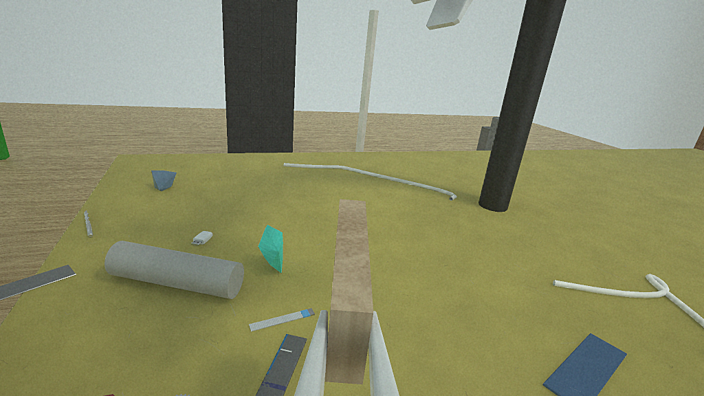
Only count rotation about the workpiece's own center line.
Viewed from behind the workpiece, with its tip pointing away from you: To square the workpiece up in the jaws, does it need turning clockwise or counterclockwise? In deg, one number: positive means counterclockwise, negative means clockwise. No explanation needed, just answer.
4
